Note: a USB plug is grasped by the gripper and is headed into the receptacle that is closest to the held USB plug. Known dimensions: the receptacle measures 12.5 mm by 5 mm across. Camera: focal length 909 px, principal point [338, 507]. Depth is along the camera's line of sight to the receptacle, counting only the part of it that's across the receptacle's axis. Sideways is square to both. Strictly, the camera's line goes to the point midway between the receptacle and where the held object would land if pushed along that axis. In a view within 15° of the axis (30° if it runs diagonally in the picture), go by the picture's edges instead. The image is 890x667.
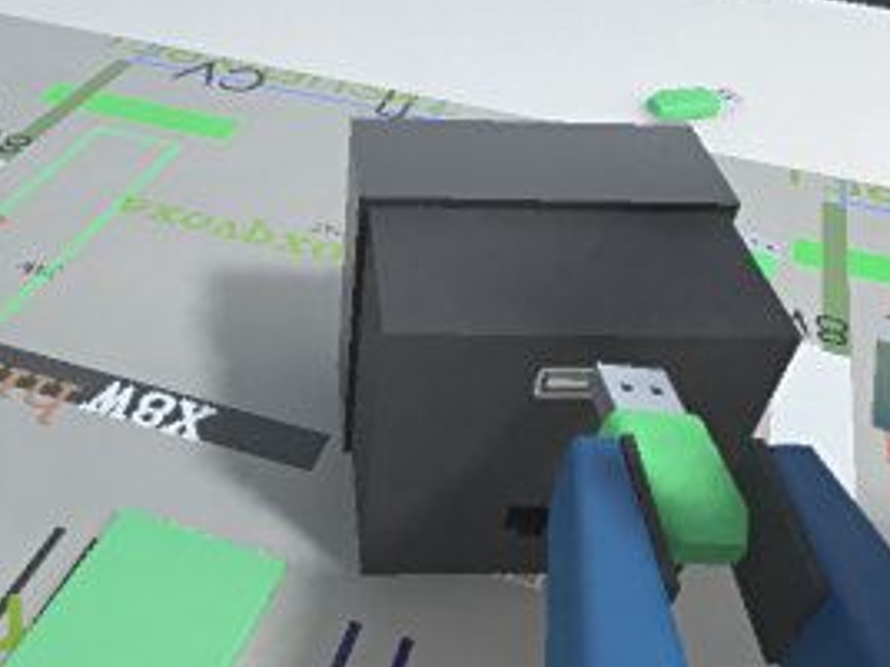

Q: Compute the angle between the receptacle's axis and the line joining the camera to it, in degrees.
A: 43.2°

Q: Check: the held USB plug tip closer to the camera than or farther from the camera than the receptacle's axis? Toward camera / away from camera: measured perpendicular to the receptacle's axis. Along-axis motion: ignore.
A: closer

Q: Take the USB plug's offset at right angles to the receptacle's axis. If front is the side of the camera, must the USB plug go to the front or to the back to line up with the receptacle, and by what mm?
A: To the back, 4.2 mm.

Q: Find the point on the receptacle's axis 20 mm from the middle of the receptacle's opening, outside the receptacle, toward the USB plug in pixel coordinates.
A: [603, 464]

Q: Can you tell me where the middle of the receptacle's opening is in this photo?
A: [576, 382]

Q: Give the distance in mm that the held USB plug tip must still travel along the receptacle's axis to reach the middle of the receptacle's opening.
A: 7.2 mm

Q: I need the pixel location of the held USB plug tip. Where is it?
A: [624, 377]

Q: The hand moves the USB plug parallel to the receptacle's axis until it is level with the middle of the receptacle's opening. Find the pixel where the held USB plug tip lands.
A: [614, 349]

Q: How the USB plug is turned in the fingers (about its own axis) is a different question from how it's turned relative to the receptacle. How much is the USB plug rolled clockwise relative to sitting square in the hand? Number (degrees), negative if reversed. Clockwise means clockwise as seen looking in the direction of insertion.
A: 9.2

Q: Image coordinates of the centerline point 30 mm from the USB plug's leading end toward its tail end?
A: [689, 514]

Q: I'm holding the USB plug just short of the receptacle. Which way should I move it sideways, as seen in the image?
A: Left.

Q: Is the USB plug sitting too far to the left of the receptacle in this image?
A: No

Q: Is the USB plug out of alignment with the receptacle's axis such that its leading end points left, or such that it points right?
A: left

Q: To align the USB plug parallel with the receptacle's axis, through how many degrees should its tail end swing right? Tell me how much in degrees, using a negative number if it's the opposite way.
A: -3.0

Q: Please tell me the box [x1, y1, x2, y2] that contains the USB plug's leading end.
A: [585, 362, 664, 391]

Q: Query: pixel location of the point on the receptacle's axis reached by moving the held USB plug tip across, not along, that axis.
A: [585, 410]

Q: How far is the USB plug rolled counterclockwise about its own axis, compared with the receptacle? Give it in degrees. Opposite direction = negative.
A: -9.2

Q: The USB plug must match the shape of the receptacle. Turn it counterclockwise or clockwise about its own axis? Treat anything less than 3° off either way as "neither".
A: counterclockwise

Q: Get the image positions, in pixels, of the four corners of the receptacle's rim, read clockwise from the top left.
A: [544, 371], [615, 371], [607, 393], [538, 393]
